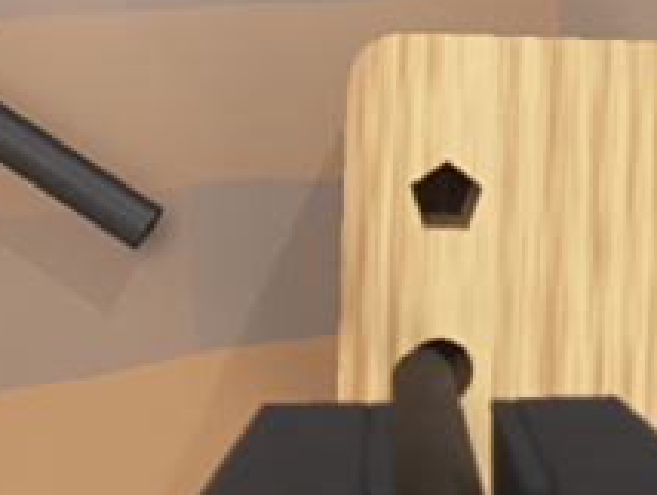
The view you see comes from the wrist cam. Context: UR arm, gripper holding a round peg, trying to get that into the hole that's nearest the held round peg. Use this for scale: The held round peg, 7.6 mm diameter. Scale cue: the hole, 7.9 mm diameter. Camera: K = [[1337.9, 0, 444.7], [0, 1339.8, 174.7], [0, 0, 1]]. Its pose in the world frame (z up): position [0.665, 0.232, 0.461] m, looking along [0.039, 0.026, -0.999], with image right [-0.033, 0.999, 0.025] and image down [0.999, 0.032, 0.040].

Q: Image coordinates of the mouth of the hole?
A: [440, 371]
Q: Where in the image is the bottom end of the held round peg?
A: [422, 379]
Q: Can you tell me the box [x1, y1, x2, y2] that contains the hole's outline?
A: [408, 339, 472, 403]
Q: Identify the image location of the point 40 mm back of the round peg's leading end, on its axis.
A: [434, 464]
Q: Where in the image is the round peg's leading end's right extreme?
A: [453, 379]
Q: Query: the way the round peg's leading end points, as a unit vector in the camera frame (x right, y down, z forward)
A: [-0.04, -0.04, 1.00]
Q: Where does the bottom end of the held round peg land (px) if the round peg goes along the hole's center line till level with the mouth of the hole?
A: [422, 379]
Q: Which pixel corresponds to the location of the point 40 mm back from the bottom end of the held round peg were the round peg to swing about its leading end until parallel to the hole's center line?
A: [426, 464]
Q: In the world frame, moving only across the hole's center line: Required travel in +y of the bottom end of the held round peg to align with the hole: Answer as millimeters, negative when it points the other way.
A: +2.1
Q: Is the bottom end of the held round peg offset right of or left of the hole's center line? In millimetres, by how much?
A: left, 2.2 mm
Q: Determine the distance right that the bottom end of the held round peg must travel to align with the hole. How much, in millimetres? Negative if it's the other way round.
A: +2.2
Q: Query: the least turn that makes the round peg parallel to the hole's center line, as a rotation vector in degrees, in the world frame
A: [1, 0, 0]
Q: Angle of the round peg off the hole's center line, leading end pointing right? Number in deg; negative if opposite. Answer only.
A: -1
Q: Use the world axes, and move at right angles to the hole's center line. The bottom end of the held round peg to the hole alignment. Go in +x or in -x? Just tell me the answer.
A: -x
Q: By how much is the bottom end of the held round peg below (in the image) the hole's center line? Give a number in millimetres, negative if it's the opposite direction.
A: +1.0
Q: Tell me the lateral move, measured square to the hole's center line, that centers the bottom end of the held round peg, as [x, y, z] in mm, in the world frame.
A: [-1.0, 2.1, 0.0]
